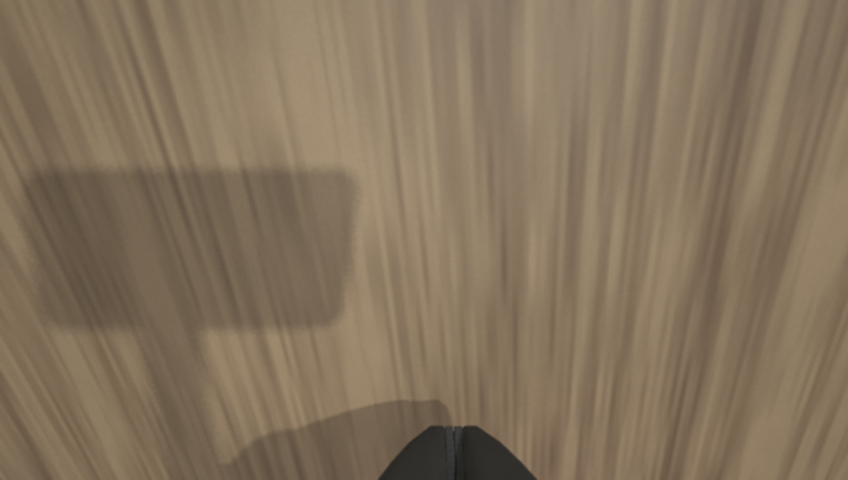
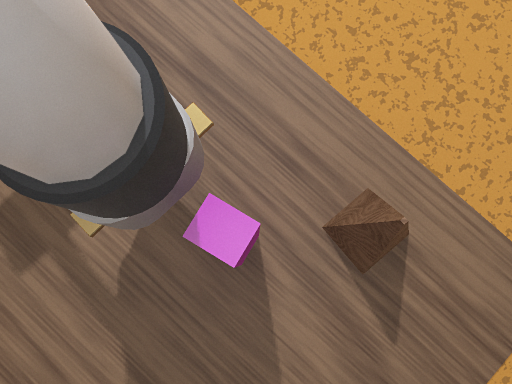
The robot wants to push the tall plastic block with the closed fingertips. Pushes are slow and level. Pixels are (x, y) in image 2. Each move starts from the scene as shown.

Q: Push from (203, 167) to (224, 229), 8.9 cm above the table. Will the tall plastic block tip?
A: Yes.

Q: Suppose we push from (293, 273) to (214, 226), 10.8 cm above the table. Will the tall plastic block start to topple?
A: Yes
